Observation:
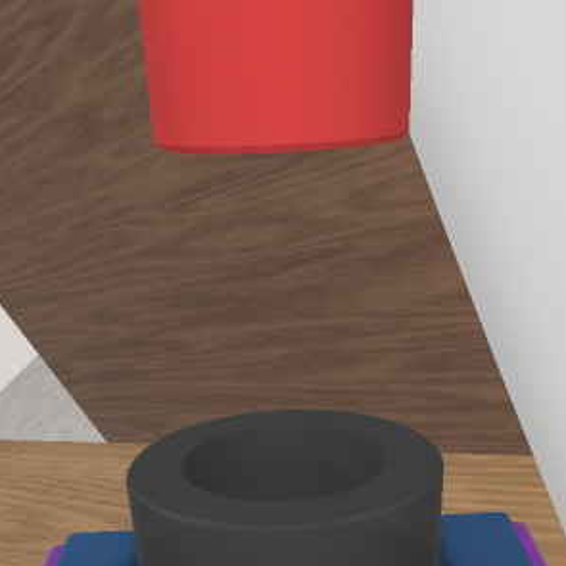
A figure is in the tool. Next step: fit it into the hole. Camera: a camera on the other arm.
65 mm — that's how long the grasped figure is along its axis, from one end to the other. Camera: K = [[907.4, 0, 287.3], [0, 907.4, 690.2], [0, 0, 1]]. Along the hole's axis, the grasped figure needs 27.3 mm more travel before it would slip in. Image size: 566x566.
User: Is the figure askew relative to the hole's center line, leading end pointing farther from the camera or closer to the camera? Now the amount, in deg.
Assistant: 0 degrees
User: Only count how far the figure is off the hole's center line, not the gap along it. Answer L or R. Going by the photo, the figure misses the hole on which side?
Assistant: R
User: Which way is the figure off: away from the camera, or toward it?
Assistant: toward
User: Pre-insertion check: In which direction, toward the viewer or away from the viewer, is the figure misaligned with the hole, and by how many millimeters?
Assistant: Toward the viewer, 3 mm
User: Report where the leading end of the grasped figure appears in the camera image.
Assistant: [281, 142]
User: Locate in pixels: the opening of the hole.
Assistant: [284, 459]
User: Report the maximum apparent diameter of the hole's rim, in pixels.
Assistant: 207 px
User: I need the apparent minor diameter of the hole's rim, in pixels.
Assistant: 76 px
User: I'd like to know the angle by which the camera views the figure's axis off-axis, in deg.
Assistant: 86 degrees
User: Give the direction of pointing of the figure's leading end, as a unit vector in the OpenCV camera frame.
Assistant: [0.04, 0.82, 0.57]
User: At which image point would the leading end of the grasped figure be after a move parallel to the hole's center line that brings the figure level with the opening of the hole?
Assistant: [295, 471]
